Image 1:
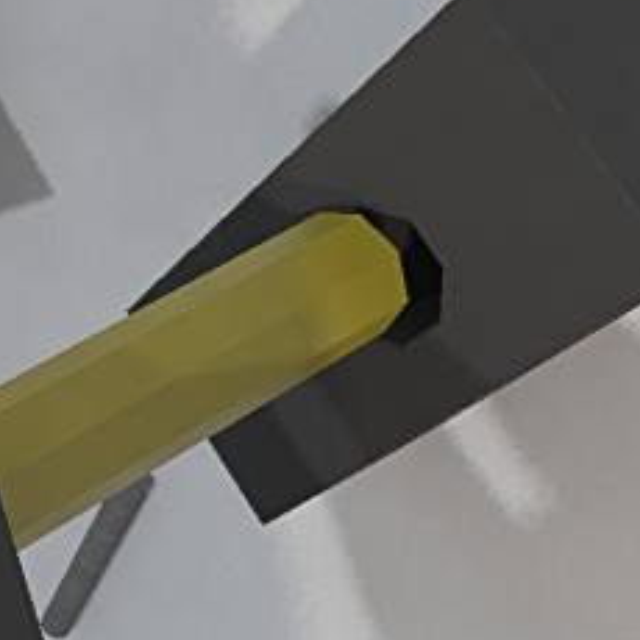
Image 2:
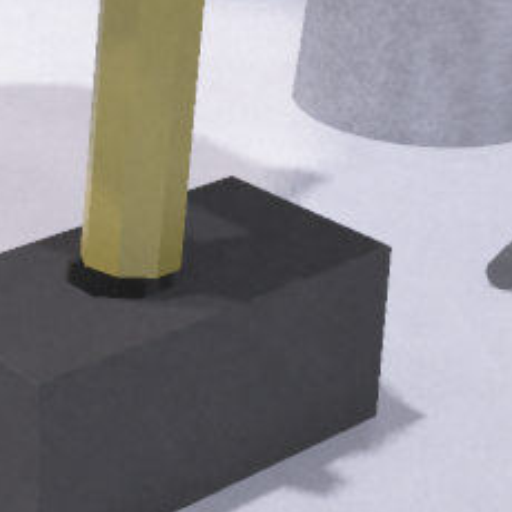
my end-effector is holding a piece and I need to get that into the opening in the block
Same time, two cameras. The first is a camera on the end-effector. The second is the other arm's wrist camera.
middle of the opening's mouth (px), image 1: (380, 279)
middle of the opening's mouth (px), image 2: (119, 273)
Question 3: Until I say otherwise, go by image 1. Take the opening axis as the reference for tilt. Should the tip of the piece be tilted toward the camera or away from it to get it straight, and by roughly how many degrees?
Away from the camera, 6°
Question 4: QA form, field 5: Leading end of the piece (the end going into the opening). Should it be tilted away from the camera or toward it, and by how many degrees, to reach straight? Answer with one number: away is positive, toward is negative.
6°
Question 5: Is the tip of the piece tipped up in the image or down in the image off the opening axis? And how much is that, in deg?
4° up
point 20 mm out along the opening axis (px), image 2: (123, 132)
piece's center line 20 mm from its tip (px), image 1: (207, 354)
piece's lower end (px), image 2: (130, 260)
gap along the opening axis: 2.6 mm
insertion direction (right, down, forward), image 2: [0.00, 0.94, 0.34]
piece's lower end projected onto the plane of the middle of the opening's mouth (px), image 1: (369, 264)
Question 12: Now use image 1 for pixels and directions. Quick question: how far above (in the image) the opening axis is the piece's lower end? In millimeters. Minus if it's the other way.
1.9
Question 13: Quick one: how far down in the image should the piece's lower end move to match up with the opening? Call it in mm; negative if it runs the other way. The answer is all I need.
1.9
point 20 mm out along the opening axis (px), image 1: (244, 343)
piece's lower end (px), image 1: (352, 272)
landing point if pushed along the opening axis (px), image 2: (129, 278)
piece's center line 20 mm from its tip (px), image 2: (142, 112)
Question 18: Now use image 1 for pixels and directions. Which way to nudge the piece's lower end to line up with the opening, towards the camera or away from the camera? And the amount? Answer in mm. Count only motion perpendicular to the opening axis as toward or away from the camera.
0.4 mm towards
